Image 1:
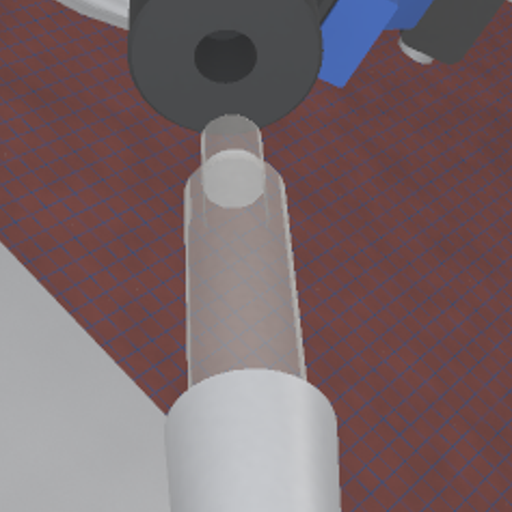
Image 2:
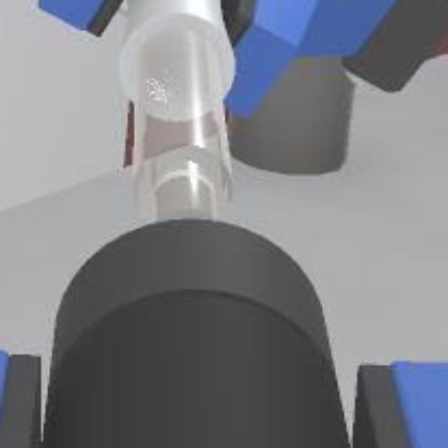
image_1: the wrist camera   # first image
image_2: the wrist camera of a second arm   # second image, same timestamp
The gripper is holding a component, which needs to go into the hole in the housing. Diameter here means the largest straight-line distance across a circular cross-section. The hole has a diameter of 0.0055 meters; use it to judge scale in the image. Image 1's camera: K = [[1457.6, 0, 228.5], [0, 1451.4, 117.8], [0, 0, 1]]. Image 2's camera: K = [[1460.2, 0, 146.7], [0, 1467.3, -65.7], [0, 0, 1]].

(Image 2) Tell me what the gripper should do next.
It's lined up and straight, so slide it straight in.
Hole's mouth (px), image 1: (225, 56)
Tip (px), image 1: (231, 138)
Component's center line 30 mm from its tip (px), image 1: (249, 411)
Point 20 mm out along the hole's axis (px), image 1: (234, 195)
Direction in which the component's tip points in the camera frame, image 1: [-0.04, -0.56, 0.83]
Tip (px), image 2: (185, 238)
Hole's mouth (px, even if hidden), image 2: (189, 337)
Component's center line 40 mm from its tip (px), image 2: (175, 34)
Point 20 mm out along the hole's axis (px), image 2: (183, 189)
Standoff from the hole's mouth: 12.5 mm
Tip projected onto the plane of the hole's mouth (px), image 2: (189, 337)
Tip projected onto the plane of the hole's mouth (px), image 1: (225, 56)
